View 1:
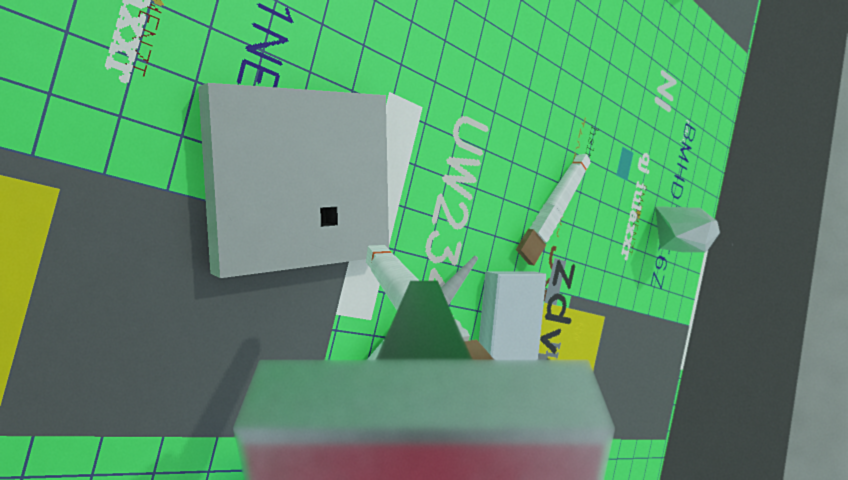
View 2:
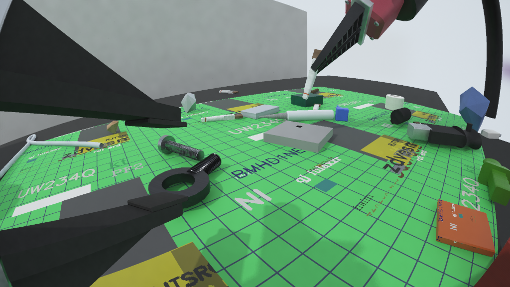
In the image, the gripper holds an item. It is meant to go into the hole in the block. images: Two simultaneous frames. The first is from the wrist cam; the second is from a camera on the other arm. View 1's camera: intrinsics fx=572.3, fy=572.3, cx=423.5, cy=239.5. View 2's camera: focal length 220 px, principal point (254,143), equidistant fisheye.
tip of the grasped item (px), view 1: (373,251)
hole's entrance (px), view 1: (329,216)
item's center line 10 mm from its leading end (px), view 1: (389,271)
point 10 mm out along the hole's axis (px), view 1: (347,219)
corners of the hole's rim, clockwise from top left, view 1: (320,208), (336,207), (337,224), (321,226)
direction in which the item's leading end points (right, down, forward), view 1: [-0.43, -0.43, 0.80]
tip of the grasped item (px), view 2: (304,98)
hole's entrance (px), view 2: (299,126)
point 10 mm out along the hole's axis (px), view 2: (299,116)
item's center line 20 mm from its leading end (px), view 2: (311,78)
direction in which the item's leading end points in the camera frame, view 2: [-0.30, 0.94, 0.18]
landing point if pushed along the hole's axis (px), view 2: (303,125)
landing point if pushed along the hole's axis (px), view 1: (322,240)
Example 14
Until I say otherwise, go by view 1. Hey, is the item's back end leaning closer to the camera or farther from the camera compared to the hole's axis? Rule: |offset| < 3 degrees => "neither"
closer
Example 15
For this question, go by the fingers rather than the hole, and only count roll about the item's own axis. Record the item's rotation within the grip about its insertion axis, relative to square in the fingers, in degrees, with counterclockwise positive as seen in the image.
-10.0°
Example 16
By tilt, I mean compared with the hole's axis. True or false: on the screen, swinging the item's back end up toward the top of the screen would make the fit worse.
False
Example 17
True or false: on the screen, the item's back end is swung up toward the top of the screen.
False
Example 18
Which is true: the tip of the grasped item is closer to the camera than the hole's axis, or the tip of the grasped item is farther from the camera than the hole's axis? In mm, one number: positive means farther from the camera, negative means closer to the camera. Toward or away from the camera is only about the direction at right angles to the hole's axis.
-1
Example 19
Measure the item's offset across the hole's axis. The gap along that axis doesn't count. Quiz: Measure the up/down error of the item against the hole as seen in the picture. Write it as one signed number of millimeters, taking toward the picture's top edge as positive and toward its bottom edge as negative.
-7 mm
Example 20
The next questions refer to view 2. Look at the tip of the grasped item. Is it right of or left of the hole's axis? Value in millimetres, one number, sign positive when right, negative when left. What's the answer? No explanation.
4
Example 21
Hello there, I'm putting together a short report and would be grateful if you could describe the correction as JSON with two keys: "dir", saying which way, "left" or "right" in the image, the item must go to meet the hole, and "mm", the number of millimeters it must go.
{"dir": "left", "mm": 4}
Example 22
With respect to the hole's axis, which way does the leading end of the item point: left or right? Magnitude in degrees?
16.1 degrees left
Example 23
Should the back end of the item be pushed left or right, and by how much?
Left, 16.1°
